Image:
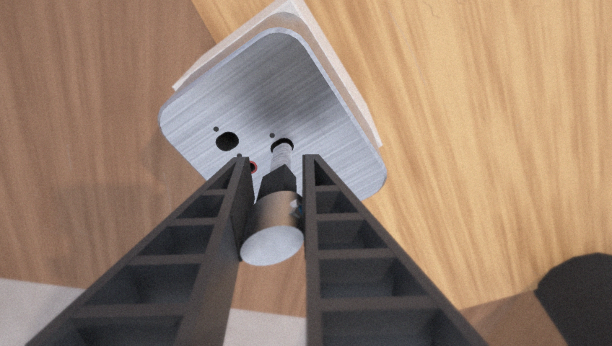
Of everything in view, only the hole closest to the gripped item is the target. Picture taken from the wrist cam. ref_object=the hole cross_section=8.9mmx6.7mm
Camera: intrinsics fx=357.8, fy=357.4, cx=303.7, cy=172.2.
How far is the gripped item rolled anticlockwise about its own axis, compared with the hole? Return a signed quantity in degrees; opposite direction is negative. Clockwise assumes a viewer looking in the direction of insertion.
0
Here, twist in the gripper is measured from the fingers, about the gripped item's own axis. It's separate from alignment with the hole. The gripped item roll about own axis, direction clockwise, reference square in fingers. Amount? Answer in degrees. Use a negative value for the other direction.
-31
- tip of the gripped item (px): (282, 150)
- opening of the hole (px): (282, 147)
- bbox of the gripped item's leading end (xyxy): [272, 142, 291, 157]
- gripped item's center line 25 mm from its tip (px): (278, 187)
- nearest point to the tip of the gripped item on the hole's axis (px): (281, 150)
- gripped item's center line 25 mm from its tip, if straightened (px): (278, 187)
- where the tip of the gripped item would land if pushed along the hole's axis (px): (282, 147)
